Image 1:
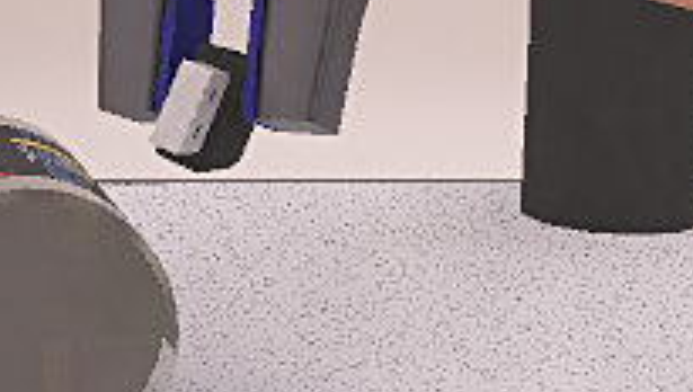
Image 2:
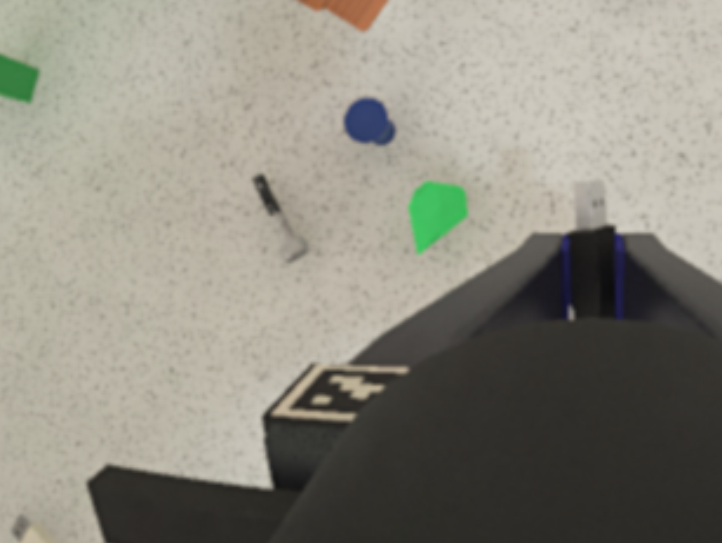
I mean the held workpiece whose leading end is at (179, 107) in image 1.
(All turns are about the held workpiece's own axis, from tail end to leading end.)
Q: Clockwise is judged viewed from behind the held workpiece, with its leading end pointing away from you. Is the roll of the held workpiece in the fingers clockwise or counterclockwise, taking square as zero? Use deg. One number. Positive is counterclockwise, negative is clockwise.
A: 19.7

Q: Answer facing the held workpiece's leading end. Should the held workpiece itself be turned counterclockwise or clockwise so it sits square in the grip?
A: Counterclockwise

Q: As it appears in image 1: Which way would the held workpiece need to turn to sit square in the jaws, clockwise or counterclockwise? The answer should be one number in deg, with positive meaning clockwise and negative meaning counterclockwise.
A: -19.7

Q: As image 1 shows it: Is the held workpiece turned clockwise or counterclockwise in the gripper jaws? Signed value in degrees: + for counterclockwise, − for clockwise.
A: -19.7
